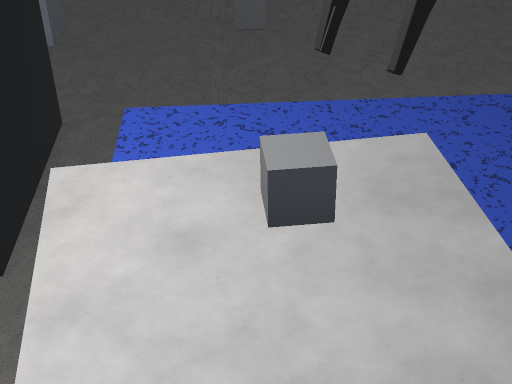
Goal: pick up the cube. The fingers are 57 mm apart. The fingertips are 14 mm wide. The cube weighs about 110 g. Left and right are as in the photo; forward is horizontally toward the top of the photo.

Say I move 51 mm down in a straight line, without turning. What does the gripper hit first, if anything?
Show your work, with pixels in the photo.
Path of the gripper's tip: [356, 62] to [352, 122]
Height above the table: 95 mm to 44 mm
Nothing is in the way.
Answer: Nothing
